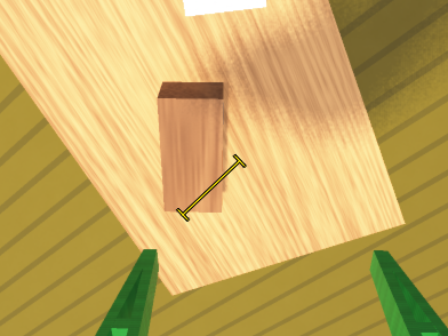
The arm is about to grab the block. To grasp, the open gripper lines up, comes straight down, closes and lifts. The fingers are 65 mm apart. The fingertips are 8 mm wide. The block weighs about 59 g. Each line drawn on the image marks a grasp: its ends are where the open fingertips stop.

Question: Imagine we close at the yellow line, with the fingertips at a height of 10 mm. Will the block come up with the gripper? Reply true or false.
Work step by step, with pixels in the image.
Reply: Open fingertips: [182, 214] and [239, 160]
Way in: clear.
The fingers overlap it by 16 mm from their tips.
They meet a corner or a slope.
That's too steep for friction to hold.
Answer: false
